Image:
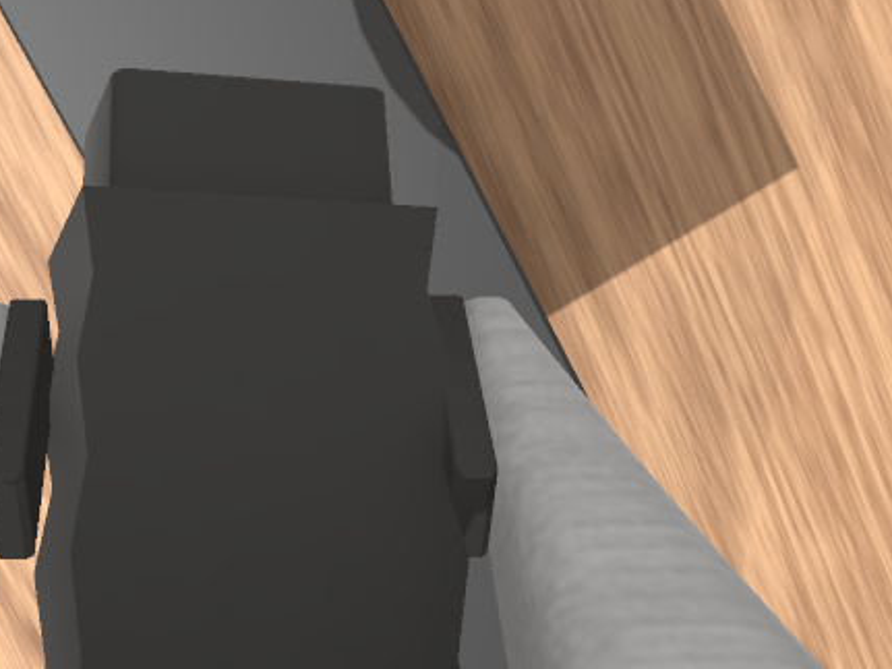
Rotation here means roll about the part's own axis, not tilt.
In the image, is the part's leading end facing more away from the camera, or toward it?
Away
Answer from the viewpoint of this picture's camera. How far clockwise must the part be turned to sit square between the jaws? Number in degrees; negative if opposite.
-13.7
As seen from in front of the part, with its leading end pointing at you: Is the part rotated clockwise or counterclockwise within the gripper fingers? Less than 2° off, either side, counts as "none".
Counterclockwise
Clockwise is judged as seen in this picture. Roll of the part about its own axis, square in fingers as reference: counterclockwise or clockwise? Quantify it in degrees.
Clockwise, 13.7°
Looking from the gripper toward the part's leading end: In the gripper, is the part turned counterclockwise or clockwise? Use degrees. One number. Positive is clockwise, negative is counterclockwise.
13.7
